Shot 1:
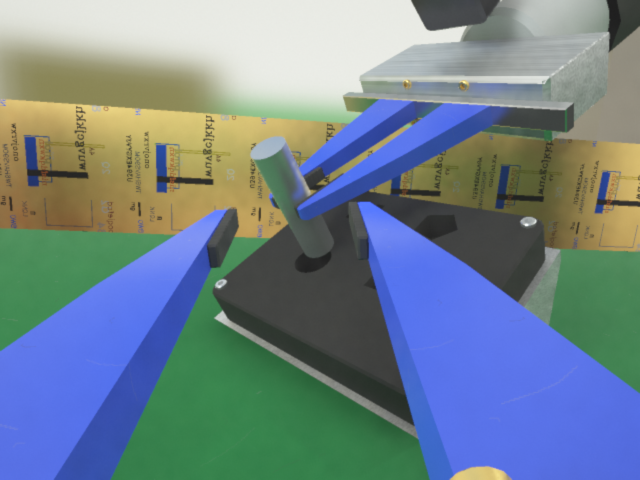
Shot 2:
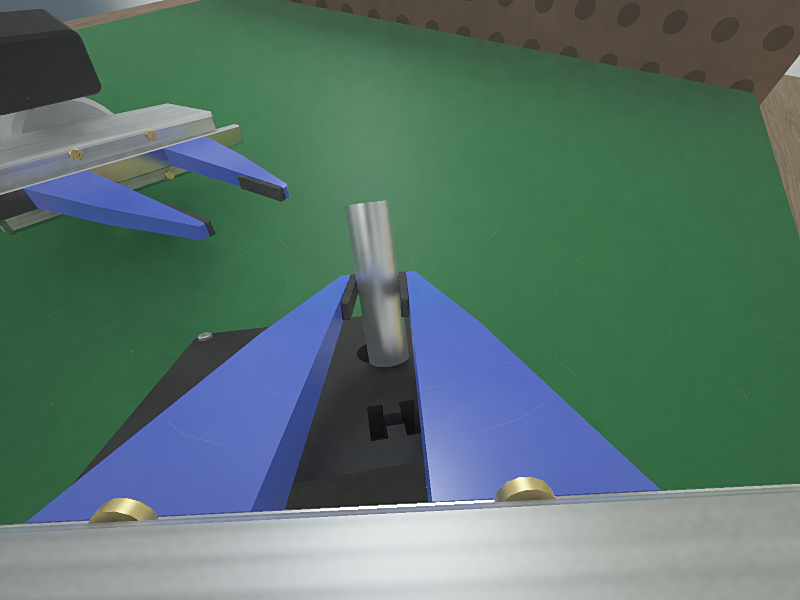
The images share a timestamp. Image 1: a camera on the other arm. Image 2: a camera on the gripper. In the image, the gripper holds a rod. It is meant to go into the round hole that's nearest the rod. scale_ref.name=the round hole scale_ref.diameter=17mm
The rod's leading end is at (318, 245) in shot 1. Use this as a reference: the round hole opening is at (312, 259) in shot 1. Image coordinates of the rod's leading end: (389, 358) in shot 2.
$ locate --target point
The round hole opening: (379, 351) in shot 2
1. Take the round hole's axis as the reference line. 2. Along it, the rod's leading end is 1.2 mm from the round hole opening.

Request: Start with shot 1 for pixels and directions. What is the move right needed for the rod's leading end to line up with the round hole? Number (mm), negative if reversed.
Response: -4.7
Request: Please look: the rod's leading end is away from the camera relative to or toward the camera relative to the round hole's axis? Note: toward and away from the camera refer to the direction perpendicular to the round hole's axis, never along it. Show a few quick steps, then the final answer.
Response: Shot 1: leading end at (318, 245), round hole at (312, 259)
Shot 2: leading end at (389, 358), round hole at (379, 351)
Let g be the gap along the axis, d the offset away from shot 1's camera, and s the offset to the right in shot 1
s ≈ 4.7 mm
In shot 1 it looks 4.7 mm out along the axis: 0.82 g + 0.57 d - 0.01 s = 4.7
In shot 2 it looks 3.3 mm across the axis (right is positive): 0.86 d - 0.51 s = 3.3
Solving: g = 1.2 mm, d = 6.6 mm
Answer: Away
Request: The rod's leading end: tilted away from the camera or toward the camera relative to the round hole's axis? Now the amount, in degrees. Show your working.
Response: If it were straight, the rod would be seen about 57° from end-on
It's seen about 50° from end-on
Its rear end leans 57 - 50 = 7° toward the camera, so its leading end points away from the camera
Answer: Away, 7°
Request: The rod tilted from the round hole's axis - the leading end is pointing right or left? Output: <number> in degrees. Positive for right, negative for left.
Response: 5
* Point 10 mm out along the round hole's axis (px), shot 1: (305, 241)
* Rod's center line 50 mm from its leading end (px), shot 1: (271, 155)
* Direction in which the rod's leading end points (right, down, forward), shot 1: [0.35, 0.69, 0.63]
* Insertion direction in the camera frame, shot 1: [0.30, 0.79, 0.54]
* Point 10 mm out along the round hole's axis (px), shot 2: (377, 327)
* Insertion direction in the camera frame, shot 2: [0.05, 0.93, 0.36]
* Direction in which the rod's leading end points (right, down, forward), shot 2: [0.13, 0.96, 0.24]
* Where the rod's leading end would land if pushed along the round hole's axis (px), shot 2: (389, 361)
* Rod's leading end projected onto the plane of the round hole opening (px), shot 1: (319, 248)
